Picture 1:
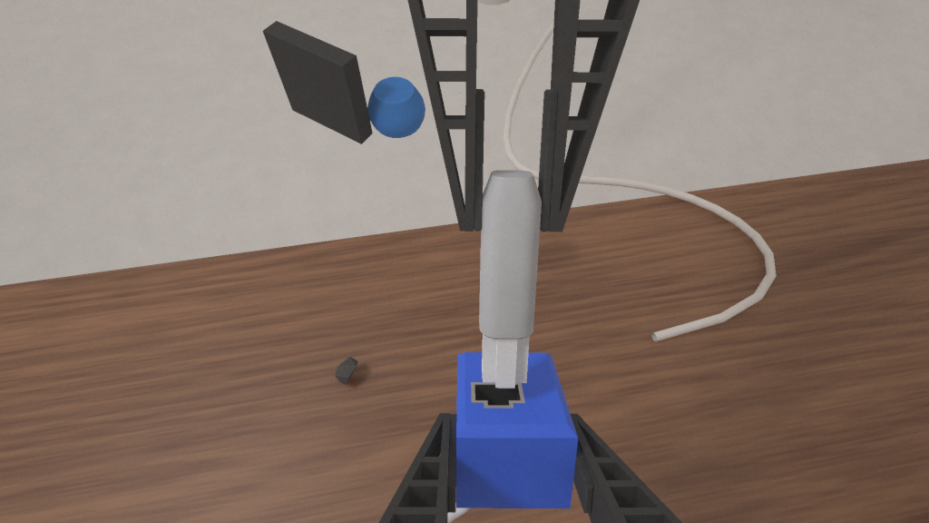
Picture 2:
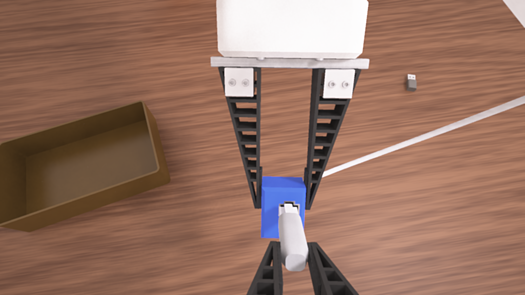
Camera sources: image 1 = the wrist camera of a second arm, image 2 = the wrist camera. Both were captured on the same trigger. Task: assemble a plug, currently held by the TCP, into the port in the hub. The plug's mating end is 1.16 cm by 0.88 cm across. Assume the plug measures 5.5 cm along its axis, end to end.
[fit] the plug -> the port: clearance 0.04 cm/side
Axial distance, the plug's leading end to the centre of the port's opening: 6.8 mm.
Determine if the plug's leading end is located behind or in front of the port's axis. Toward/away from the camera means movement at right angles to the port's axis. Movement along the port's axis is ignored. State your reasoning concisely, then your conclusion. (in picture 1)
Picture 1: leading end at (503, 376), port at (497, 392)
Picture 2: leading end at (287, 211), port at (289, 210)
Let g be the gap along the axis, d the offset away from picture 1's camera, and s the offset to the right in picture 1
s ≈ 1.6 mm
In picture 1 it looks 4.2 mm out along the axis: 0.81 g + 0.58 d = 4.2
In picture 2 it looks 0.7 mm out along the axis: 0.43 g + 0.86 d - 0.25 s = 0.7
Solving: g = 6.7 mm, d = -2.0 mm
Final answer: in front
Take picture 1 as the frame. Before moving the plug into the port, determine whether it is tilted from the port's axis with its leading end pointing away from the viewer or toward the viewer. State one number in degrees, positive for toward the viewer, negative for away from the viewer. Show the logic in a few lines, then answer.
If it were straight, the plug would be seen about 56° from end-on
It's seen about 56° from end-on
Its back end leans 56 - 56 = 0°
Final answer: 0
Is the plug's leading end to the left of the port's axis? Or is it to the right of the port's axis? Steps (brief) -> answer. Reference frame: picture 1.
Leading end at (503, 376), port at (497, 392)
Gap along the axis ≈ 6.8 mm
Pushed straight in, it lands at (502, 397)
Its miss has a component of 5.7 px to the right
Scale that way ≈ 3.62 px/mm
Offset = 5.7 / 3.62 = 1.6 mm
Final answer: right
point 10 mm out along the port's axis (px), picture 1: (498, 361)
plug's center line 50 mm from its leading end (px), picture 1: (511, 194)
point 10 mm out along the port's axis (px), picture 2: (290, 216)
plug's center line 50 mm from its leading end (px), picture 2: (294, 256)
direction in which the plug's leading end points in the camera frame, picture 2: [0.02, -0.22, 0.98]
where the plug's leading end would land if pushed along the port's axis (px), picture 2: (287, 207)
